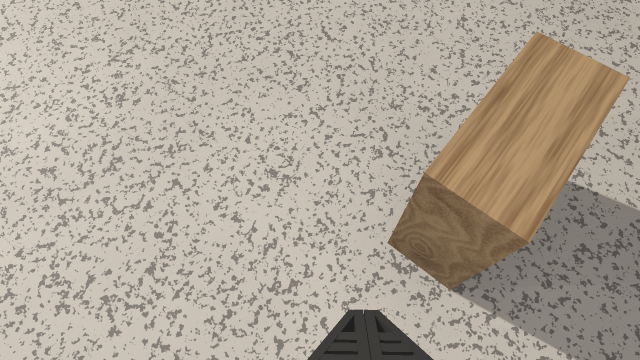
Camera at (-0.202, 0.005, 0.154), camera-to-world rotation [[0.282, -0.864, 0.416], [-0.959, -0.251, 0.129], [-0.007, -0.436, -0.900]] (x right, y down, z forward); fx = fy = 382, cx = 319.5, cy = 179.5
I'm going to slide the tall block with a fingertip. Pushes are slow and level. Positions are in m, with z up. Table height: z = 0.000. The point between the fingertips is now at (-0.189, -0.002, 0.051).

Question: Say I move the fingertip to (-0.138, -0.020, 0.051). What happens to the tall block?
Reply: It slides, and turns clockwise by about 10° (seen from above).

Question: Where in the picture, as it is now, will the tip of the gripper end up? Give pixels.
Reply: (461, 165)

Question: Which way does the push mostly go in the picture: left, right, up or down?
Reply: up

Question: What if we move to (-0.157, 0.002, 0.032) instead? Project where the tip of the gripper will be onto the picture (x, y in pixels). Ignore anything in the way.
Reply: (368, 225)
